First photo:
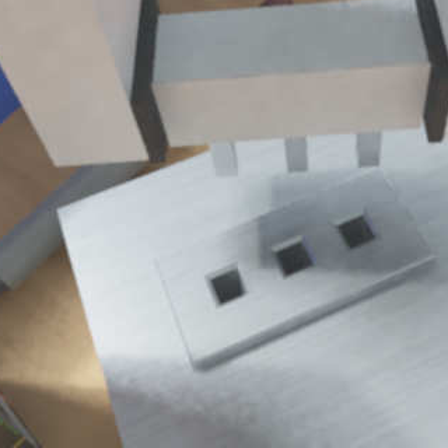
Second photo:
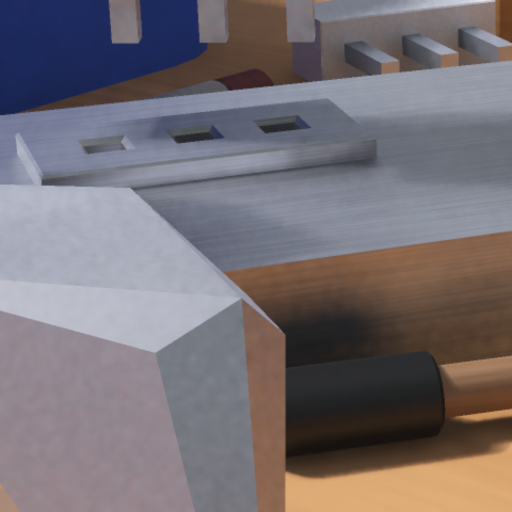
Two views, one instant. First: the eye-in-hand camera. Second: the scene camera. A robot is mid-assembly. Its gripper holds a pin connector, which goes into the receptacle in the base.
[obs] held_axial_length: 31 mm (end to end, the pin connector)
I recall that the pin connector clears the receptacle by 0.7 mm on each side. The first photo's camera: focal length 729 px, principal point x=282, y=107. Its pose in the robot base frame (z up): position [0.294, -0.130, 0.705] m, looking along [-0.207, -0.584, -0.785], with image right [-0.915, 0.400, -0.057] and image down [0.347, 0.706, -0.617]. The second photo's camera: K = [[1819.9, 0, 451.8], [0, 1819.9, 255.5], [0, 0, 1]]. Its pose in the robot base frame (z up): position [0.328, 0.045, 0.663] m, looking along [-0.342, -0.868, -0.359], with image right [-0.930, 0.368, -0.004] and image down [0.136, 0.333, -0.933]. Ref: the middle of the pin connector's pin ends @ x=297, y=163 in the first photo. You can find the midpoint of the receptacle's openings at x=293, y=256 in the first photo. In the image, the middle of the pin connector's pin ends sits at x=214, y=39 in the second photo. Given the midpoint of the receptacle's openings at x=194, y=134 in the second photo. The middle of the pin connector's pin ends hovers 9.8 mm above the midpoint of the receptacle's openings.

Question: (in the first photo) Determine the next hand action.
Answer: Turn the pin connector 21 degrees anticlockwise, as seen from its top. Move the pin connector 1.9 mm to the left and 12.4 mm toward the viewer. Then guide it straight in.
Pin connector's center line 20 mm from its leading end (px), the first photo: x=291, y=88
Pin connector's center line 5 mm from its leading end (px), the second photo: x=212, y=3
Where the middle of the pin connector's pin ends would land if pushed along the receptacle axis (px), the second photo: x=217, y=107
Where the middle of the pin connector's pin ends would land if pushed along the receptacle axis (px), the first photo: x=299, y=193
